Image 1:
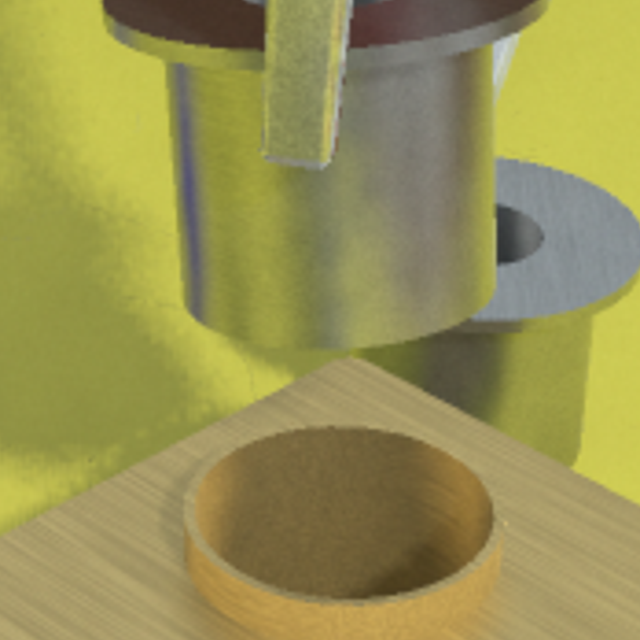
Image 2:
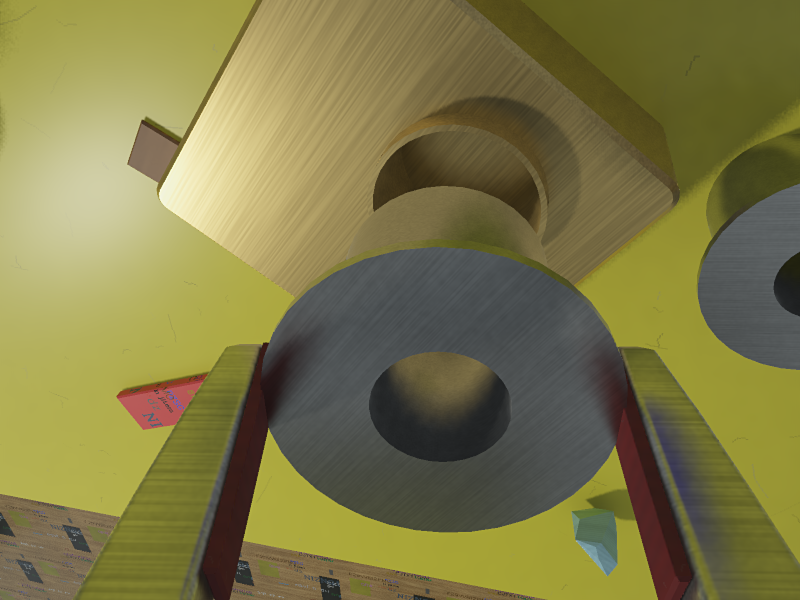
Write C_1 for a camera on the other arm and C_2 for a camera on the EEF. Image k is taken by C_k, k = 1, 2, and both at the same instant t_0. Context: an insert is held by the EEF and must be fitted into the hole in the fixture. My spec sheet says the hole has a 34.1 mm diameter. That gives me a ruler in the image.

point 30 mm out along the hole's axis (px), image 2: [428, 298]
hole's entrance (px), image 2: [454, 211]
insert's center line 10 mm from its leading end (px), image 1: [335, 198]
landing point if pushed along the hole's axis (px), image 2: [467, 204]
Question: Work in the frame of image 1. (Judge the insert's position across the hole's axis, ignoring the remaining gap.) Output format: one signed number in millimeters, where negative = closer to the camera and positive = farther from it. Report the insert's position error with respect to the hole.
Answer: 2.5
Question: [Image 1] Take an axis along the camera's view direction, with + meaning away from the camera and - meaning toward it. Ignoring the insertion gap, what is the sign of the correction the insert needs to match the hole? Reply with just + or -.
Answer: -
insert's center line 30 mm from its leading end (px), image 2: [440, 396]
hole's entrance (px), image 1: [344, 508]
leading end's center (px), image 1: [339, 287]
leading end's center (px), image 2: [445, 281]
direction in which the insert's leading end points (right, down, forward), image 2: [0.08, -0.52, 0.85]
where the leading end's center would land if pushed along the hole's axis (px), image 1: [331, 495]
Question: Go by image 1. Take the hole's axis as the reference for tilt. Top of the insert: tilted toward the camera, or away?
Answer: Away
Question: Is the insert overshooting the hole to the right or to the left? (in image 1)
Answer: left
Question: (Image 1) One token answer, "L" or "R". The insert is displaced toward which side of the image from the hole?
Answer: L
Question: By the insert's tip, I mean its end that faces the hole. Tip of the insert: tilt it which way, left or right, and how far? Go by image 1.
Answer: 5° to the left
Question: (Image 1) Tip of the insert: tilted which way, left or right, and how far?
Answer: 5° to the right
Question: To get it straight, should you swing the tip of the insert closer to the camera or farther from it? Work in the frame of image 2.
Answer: closer
